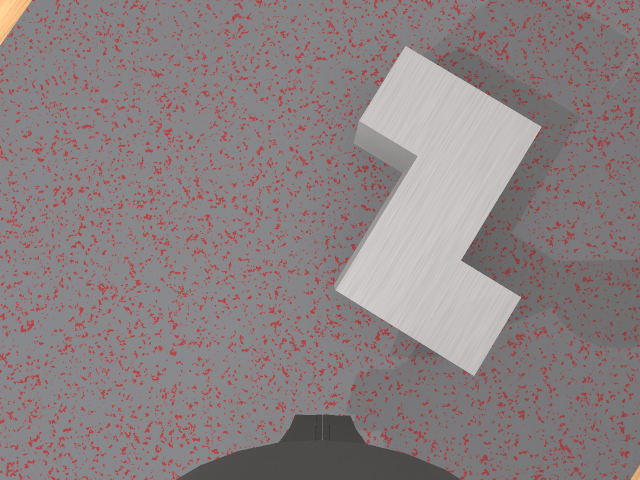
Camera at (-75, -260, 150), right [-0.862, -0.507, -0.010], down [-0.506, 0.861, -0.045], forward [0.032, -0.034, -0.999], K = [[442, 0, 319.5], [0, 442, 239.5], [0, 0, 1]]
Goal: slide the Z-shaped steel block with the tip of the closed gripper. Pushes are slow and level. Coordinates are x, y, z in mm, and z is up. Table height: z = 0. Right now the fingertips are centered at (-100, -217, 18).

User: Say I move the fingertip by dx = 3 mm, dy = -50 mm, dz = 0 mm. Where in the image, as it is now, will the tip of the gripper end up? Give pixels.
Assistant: (399, 278)

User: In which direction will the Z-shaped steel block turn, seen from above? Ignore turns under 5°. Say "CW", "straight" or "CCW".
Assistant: straight

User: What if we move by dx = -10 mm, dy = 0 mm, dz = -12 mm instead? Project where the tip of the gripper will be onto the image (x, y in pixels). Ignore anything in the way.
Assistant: (350, 433)

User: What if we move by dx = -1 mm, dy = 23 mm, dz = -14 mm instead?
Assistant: (290, 478)
